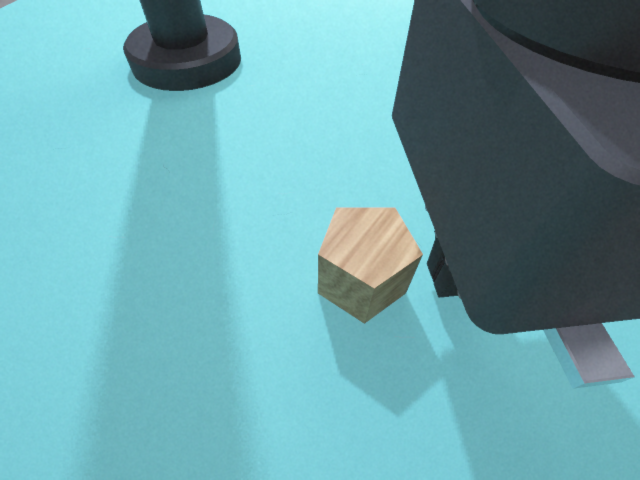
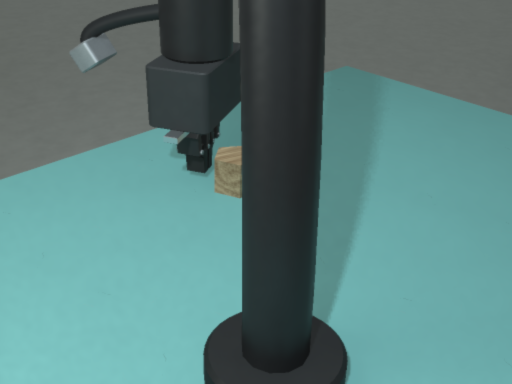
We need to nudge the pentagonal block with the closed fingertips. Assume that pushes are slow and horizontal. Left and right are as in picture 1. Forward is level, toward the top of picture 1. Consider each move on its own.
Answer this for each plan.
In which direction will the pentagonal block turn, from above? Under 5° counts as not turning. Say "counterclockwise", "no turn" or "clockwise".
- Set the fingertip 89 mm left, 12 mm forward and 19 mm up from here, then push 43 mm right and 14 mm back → counterclockwise
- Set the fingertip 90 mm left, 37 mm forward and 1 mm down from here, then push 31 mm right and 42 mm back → counterclockwise
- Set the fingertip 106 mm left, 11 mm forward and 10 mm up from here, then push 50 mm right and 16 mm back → counterclockwise
